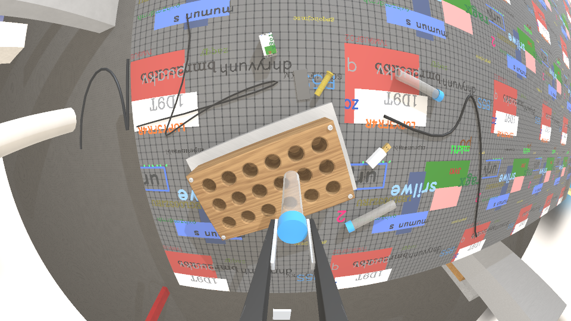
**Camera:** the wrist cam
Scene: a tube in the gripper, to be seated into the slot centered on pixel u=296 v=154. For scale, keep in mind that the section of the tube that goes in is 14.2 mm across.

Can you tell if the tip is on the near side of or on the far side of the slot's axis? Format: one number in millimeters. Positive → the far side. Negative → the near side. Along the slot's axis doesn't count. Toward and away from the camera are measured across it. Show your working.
Tip at (291, 177), slot at (296, 154)
Gap along the axis ≈ 25.9 mm
Pushed straight in, it lands at (290, 168)
Its miss has a component of 12.7 px to the far side
Scale that way ≈ 0.94 px/mm
Offset = 12.7 / 0.94 = 13.5 mm
Answer: 13.5
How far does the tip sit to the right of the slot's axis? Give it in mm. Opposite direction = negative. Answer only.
-8.6
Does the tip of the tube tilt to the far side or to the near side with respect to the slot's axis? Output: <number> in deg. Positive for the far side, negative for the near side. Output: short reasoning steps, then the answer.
If it were straight, the tube would be seen about 22° from end-on
It's seen about 22° from end-on
Its back end leans 22 - 22 = 0°
Answer: 0
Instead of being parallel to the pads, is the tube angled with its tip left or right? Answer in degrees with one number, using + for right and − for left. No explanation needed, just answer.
0
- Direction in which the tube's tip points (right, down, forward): [0.02, -0.30, 0.95]
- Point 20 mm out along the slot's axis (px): (297, 159)
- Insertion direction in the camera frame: [-0.02, -0.29, 0.96]
